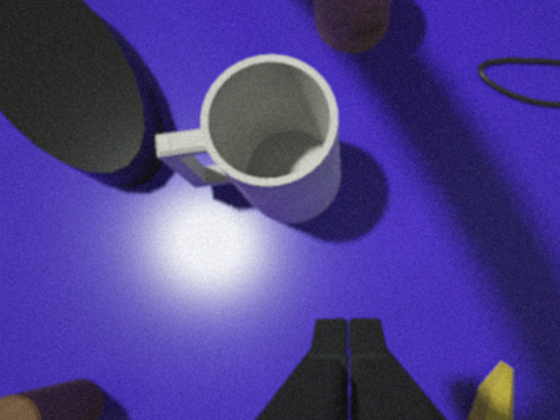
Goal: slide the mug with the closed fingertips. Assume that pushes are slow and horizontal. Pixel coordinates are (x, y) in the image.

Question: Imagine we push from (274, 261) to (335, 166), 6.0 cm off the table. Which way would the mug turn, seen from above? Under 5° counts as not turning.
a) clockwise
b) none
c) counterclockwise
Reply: c
